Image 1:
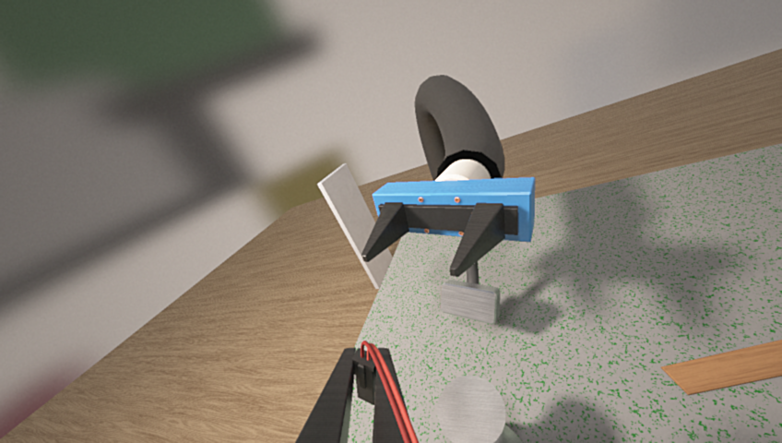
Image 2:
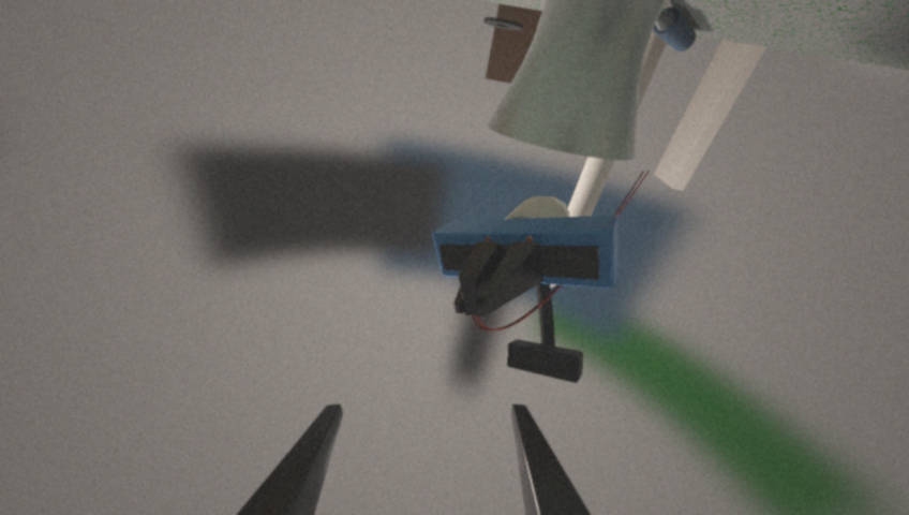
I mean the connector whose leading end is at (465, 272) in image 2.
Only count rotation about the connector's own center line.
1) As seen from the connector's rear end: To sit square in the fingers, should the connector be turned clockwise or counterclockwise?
Counterclockwise
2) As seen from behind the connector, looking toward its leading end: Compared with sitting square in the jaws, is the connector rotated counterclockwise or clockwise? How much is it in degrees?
Clockwise, 24 degrees
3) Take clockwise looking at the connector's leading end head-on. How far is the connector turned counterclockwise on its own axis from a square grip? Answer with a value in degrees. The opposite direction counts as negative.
24
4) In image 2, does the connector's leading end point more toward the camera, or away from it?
Toward
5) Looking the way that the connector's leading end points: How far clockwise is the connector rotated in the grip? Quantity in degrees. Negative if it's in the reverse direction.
24
